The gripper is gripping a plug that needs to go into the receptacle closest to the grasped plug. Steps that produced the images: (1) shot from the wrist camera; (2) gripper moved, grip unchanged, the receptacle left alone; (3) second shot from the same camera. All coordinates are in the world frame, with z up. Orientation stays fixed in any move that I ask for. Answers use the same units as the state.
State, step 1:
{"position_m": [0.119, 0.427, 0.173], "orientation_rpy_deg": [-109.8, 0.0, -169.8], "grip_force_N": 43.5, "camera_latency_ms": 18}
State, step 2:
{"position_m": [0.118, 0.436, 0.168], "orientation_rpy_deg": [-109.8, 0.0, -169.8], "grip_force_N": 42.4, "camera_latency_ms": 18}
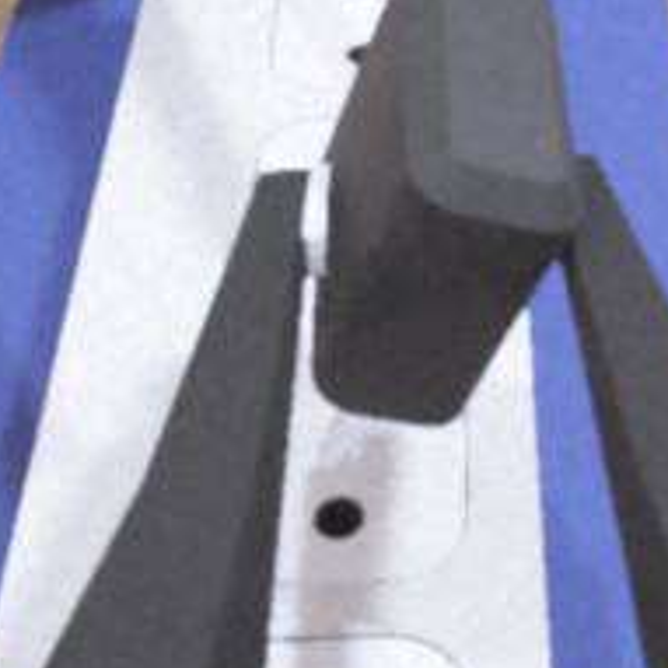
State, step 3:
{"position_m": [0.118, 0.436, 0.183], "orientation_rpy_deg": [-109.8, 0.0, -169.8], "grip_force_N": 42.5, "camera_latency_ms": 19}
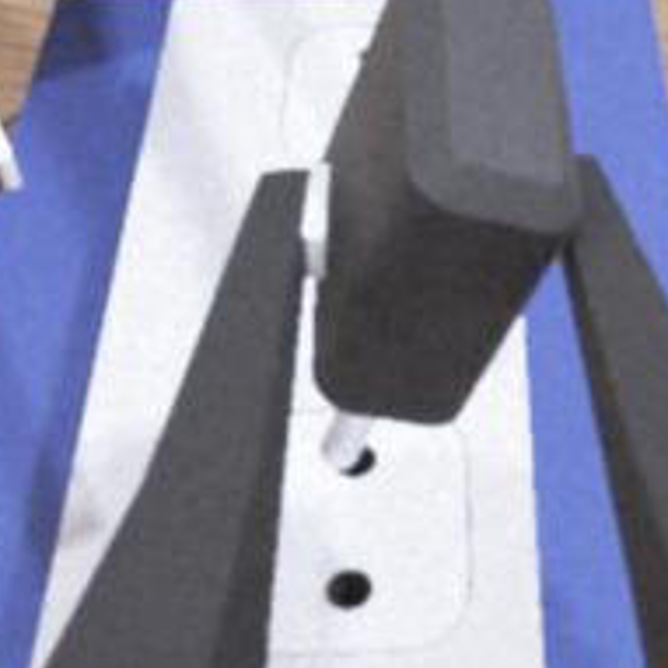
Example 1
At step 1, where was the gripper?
[0.119, 0.427, 0.173]
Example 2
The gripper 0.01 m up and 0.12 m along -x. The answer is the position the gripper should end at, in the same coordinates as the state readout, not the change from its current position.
[-0.002, 0.436, 0.193]
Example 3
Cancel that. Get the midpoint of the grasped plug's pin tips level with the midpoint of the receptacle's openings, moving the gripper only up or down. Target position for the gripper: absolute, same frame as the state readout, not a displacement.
[0.118, 0.436, 0.156]
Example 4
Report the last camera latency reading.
19 ms
